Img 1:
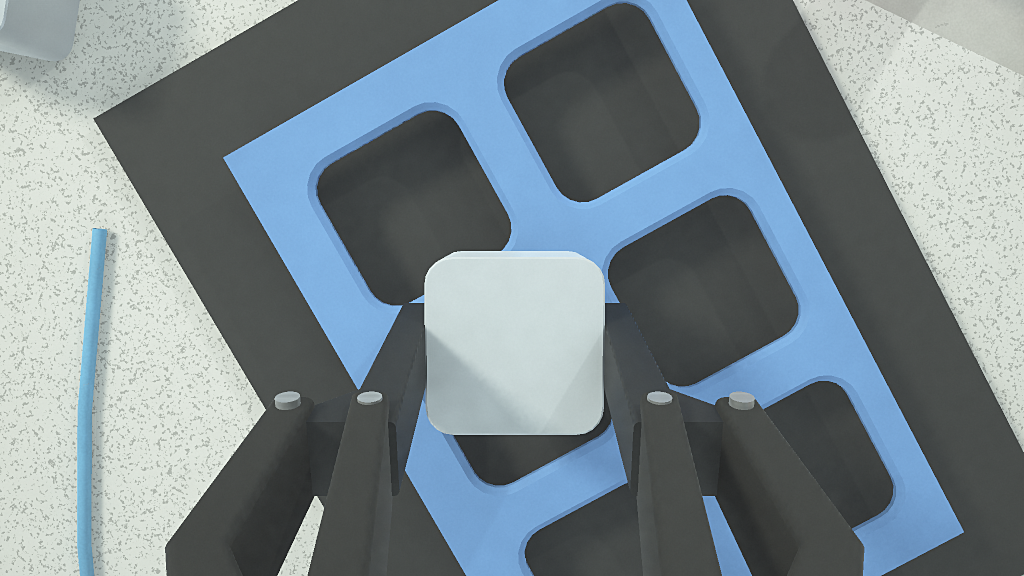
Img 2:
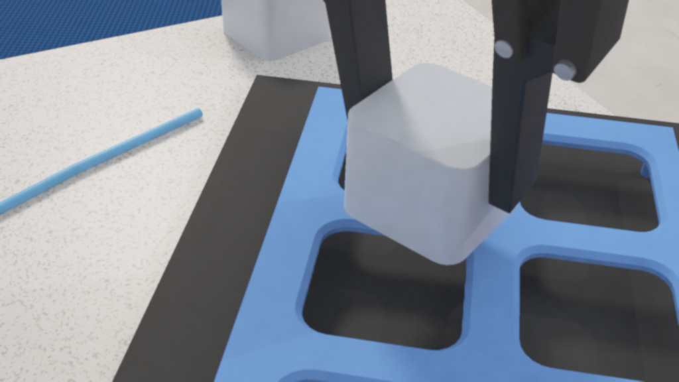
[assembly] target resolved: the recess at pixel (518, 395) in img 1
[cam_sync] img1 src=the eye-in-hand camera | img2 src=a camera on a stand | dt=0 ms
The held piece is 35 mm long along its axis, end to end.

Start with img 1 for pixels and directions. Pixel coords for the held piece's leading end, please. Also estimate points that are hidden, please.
[514, 327]

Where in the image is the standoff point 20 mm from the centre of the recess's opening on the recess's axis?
[518, 411]

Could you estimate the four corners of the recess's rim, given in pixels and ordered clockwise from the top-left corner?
[410, 365], [549, 288], [625, 425], [487, 500]

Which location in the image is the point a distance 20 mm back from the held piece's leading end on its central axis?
[514, 337]

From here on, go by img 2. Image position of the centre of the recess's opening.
[387, 279]

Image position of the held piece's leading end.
[431, 204]

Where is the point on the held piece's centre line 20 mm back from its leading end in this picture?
[437, 153]

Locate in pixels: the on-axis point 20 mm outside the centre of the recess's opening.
[392, 231]

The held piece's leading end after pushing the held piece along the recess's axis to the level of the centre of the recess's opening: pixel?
[426, 239]

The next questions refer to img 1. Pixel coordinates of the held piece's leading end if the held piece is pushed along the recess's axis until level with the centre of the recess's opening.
[514, 320]

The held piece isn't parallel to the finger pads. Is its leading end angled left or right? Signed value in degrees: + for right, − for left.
0

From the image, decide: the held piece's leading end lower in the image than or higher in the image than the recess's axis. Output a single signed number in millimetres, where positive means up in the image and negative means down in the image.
+23

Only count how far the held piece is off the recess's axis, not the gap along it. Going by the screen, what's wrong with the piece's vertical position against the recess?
It's high

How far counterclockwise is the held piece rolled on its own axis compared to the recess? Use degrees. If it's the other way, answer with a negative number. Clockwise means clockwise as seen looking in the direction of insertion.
-29

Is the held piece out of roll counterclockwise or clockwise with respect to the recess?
clockwise

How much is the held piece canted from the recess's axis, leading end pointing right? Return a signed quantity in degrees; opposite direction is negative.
0
